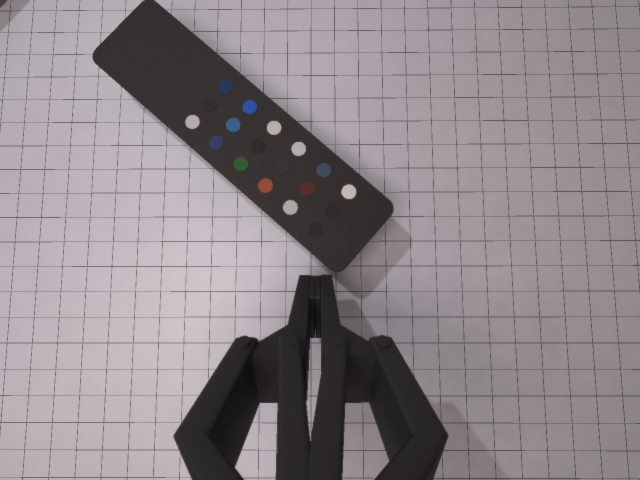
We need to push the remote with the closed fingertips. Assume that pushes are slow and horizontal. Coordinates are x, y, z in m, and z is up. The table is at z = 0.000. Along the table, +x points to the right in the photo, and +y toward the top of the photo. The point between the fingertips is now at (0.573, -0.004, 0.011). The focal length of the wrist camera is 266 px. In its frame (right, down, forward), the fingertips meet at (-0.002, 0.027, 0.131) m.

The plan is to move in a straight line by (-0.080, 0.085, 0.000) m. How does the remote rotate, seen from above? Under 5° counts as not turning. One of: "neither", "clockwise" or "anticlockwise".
neither
